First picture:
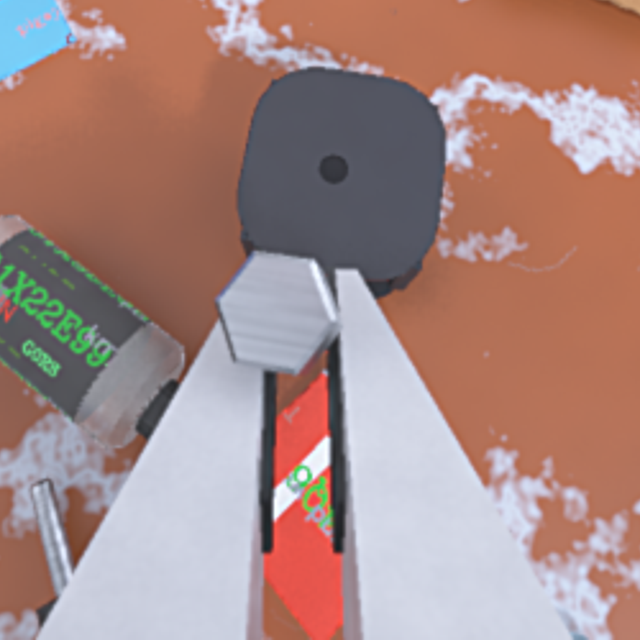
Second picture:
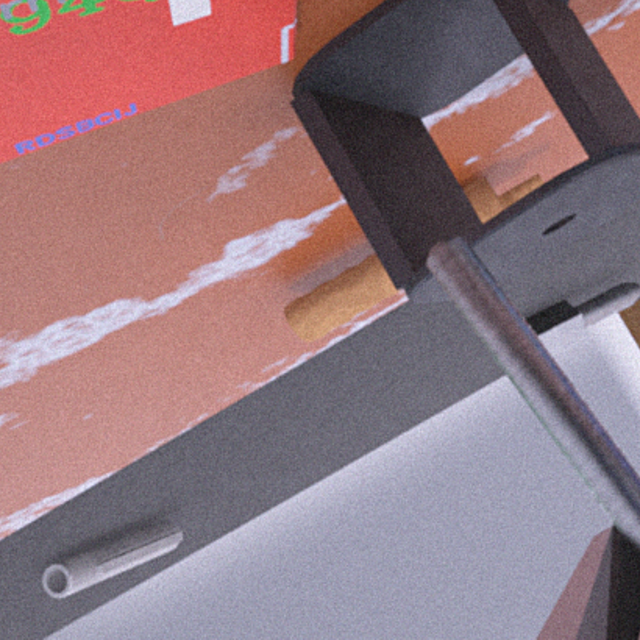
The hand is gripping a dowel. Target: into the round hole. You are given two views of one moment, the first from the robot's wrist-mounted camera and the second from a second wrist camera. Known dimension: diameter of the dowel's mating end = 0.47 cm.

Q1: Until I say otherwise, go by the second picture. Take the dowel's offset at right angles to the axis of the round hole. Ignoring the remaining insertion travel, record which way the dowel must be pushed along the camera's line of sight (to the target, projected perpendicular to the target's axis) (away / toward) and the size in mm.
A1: Away, 25 mm
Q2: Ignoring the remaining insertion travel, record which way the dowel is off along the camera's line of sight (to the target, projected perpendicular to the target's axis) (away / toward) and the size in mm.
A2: Toward, 25 mm
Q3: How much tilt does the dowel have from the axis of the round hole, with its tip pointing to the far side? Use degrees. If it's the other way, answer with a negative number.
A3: 5
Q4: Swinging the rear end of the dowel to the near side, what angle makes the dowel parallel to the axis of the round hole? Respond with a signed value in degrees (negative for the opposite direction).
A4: -5
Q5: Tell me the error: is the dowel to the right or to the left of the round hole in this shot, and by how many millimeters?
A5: To the left, 13 millimeters
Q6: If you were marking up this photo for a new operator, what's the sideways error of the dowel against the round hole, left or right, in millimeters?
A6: Left, 13 mm
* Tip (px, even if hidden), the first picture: [333, 338]
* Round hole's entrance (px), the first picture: [333, 169]
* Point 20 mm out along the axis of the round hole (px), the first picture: [338, 134]
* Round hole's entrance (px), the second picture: [559, 224]
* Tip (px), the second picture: [442, 246]
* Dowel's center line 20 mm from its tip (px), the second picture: [557, 404]
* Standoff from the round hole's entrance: 0 mm
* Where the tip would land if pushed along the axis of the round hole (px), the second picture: [440, 243]
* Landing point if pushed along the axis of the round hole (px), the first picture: [333, 338]
